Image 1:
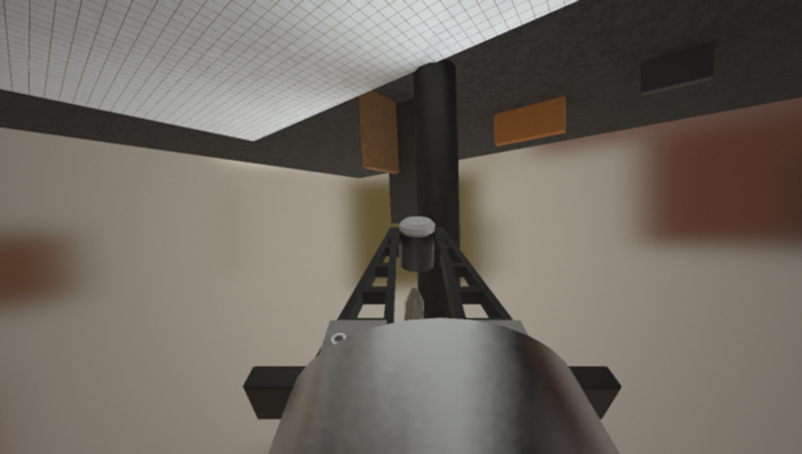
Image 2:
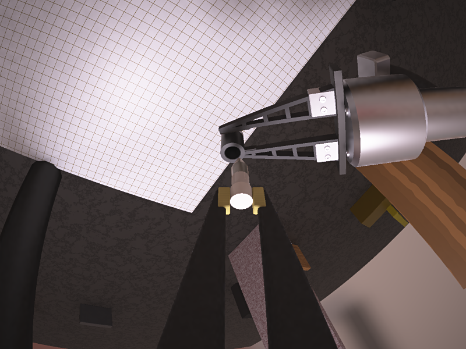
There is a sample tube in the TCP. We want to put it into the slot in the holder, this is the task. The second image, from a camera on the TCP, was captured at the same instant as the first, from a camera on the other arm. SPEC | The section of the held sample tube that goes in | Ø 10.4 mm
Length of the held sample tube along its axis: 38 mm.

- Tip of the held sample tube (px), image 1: [414, 287]
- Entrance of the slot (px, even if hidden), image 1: [416, 264]
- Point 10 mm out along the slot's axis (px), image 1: [416, 281]
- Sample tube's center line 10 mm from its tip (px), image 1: [413, 303]
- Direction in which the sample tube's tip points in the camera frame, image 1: [0.00, -0.94, -0.35]
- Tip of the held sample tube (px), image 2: [239, 159]
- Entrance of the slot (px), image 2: [232, 153]
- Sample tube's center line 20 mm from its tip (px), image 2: [240, 179]
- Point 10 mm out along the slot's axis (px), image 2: [232, 161]
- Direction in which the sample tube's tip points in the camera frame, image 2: [0.00, -0.66, 0.75]
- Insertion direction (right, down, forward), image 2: [0.00, -0.67, 0.75]
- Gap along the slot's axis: 10.7 mm
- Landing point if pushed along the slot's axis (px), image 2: [238, 150]
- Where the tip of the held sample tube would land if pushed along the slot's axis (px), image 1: [414, 268]

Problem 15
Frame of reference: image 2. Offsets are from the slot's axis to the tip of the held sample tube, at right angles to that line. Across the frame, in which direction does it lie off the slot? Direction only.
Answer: right

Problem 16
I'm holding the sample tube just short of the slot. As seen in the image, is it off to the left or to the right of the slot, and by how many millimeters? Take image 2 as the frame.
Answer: To the right, 4.4 mm

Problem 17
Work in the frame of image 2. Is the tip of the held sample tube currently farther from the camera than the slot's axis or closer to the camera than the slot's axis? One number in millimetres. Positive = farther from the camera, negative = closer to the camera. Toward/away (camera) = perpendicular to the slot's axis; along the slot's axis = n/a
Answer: -2.5

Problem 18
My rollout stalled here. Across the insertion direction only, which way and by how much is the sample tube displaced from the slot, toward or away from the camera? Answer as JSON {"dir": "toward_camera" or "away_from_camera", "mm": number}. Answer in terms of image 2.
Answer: {"dir": "toward_camera", "mm": 2.5}
